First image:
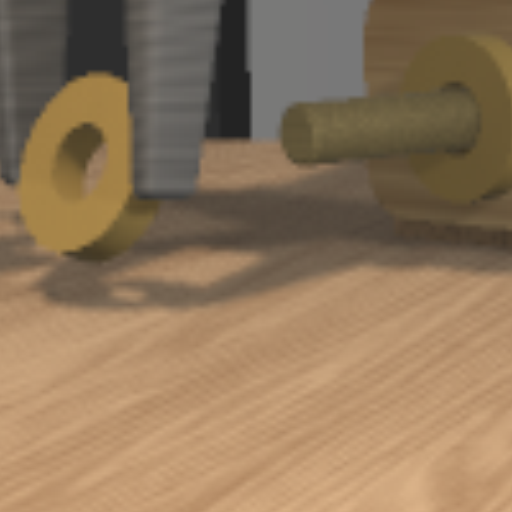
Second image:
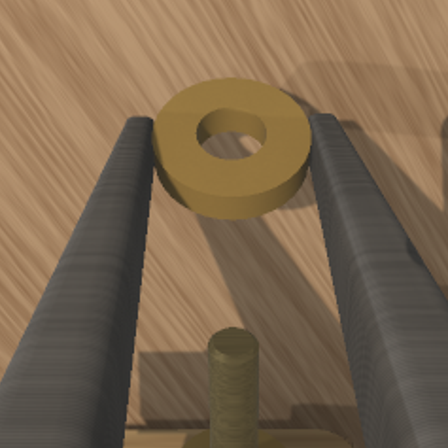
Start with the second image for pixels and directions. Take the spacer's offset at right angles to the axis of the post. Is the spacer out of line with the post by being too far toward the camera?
No
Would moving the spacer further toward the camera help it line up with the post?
Yes
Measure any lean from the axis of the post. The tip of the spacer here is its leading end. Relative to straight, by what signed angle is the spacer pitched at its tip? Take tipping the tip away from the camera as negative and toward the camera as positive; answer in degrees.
-21°
